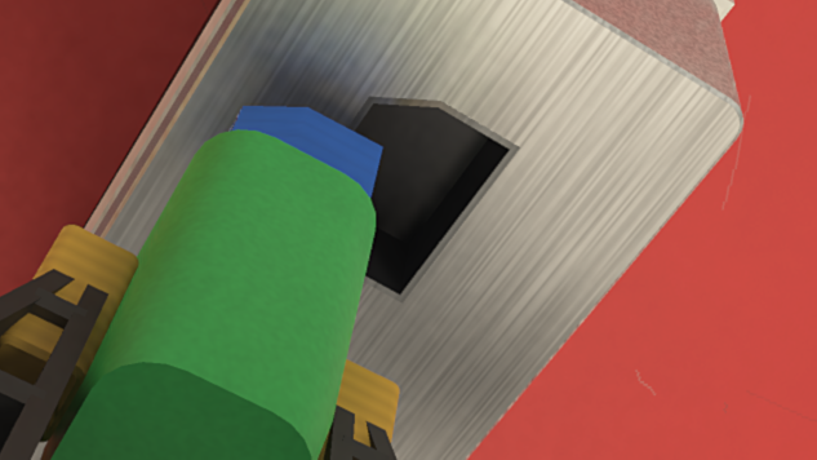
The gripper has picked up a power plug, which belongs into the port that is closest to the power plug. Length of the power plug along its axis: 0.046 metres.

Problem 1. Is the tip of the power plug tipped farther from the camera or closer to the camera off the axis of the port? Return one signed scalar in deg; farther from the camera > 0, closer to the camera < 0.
0

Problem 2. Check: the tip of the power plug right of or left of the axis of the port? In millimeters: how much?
Left, 12.9 mm

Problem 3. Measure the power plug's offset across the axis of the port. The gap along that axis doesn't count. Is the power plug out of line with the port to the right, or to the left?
left

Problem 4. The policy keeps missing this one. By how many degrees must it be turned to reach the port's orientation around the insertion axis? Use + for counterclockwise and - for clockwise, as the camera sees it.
-2°

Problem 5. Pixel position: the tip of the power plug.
[272, 192]

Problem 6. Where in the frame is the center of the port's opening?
[395, 191]

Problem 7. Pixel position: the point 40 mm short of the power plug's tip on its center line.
[183, 443]

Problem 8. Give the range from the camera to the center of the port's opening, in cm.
15.8 cm

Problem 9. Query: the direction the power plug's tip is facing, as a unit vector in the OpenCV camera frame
[0.05, -0.45, 0.89]

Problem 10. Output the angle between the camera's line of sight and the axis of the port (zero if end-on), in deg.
32°

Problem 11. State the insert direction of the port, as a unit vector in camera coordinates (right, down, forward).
[0.05, -0.45, 0.89]

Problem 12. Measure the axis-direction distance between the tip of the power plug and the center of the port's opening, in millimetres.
5.0 mm

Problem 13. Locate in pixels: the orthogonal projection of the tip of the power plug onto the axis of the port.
[390, 215]

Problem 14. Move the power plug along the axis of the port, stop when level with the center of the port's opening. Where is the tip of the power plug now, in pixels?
[281, 169]

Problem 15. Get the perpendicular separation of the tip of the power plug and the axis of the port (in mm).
12.9 mm
